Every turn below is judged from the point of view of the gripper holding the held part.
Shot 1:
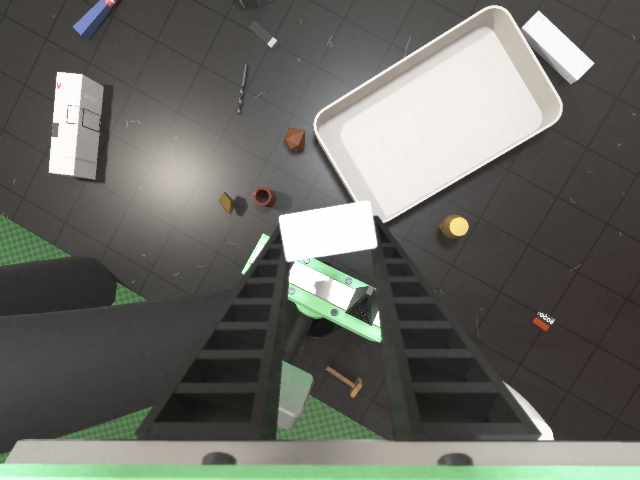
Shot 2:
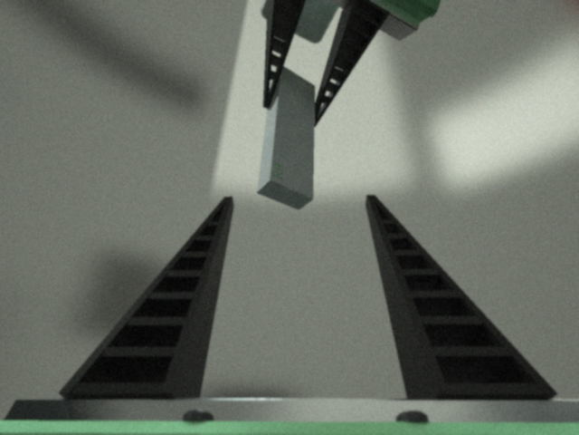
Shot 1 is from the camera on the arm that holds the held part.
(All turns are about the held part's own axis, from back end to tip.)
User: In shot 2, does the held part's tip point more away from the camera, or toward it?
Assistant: toward
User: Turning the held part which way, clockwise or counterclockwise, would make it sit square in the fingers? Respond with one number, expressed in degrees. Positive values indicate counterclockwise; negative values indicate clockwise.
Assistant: -9
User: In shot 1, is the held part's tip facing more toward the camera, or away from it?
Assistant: away
